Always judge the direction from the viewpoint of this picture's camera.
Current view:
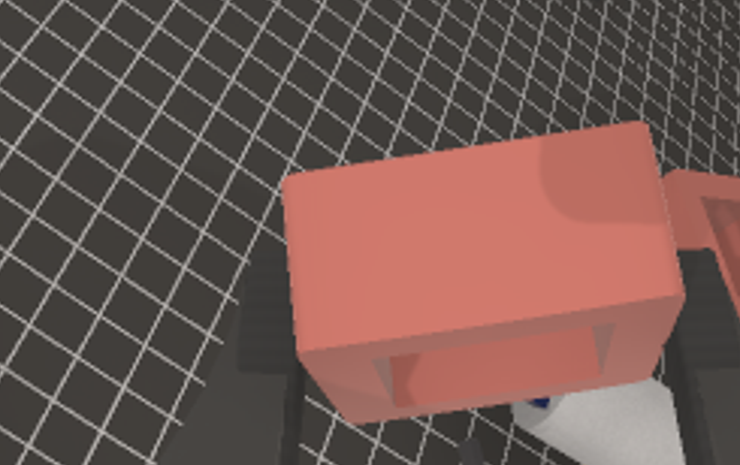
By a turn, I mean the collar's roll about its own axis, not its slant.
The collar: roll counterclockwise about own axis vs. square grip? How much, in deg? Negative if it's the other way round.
5
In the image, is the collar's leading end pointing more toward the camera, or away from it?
Away
